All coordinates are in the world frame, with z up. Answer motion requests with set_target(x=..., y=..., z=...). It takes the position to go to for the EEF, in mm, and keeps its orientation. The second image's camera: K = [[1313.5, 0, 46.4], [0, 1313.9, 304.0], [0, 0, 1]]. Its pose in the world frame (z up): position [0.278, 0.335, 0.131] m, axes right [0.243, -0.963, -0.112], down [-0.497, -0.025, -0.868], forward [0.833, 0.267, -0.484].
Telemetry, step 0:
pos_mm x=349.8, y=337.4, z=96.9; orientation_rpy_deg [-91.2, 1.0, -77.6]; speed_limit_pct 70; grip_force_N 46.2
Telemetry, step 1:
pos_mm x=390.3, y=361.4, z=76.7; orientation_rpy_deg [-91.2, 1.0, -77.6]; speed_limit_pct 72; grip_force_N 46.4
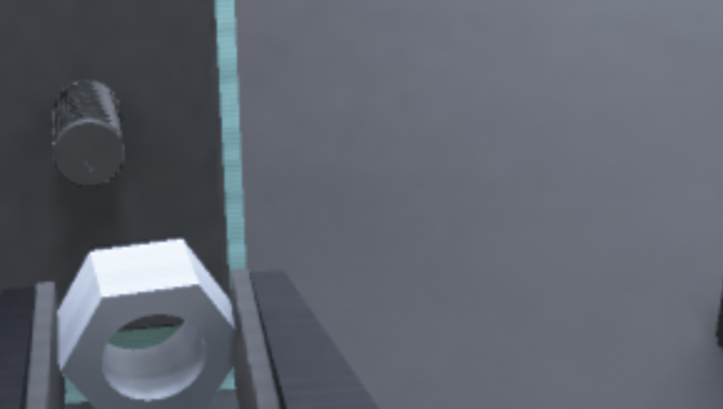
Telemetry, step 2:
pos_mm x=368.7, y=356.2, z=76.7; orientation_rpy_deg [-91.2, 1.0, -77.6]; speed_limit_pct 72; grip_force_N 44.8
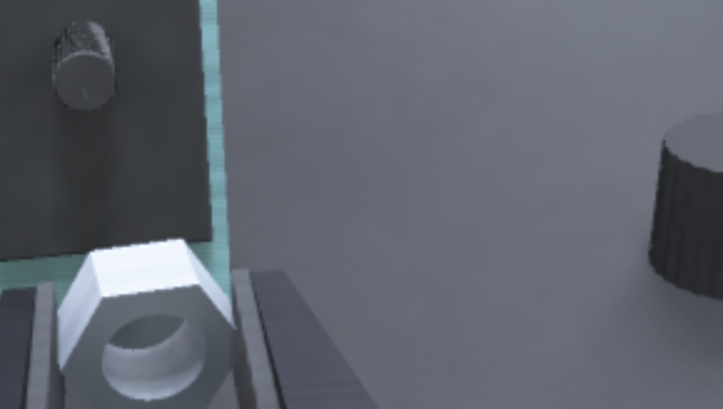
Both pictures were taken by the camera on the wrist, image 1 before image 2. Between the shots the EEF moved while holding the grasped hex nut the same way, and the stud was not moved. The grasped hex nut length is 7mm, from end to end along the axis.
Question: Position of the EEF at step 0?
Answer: x=349.8, y=337.4, z=96.9
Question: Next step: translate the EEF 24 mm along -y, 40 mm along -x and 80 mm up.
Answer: set_target(x=328.7, y=332.2, z=156.7)
